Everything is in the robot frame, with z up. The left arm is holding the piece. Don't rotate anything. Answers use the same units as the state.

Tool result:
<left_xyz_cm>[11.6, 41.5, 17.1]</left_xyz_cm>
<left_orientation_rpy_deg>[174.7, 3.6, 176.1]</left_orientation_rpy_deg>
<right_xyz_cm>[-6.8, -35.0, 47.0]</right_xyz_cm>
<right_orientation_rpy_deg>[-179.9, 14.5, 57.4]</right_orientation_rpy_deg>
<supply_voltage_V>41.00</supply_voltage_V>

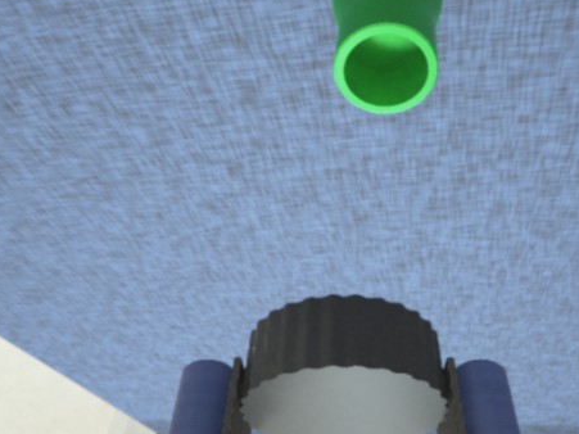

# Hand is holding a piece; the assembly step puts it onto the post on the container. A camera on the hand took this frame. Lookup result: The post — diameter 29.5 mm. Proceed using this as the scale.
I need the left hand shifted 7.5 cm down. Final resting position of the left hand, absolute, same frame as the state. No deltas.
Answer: [11.6, 41.5, 9.6]

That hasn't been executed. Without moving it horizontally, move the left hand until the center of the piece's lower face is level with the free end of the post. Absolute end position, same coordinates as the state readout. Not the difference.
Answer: [11.6, 41.5, 9.0]
